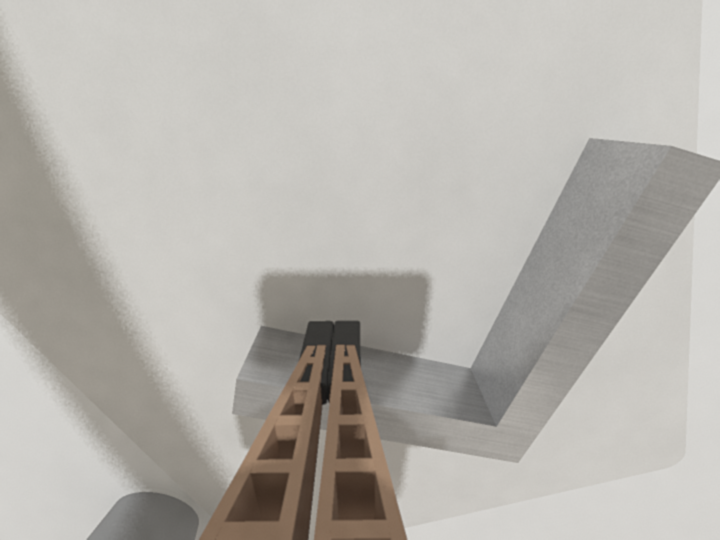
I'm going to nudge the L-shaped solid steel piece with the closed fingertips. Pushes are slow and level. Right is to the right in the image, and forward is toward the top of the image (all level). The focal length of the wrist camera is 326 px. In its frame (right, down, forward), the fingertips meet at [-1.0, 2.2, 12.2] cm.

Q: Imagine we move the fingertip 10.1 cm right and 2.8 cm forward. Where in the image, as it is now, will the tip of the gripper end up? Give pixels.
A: [629, 261]

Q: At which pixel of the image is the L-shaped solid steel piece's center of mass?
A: [462, 350]

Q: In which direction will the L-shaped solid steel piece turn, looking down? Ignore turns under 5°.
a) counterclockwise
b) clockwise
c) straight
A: b

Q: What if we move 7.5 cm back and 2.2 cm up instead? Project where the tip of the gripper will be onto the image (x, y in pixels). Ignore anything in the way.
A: [337, 511]

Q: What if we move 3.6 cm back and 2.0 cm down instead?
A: [339, 366]

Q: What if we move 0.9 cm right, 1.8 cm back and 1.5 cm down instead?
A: [357, 342]

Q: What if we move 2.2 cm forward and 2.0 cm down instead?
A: [336, 254]

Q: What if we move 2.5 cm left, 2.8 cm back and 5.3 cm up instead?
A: [231, 534]
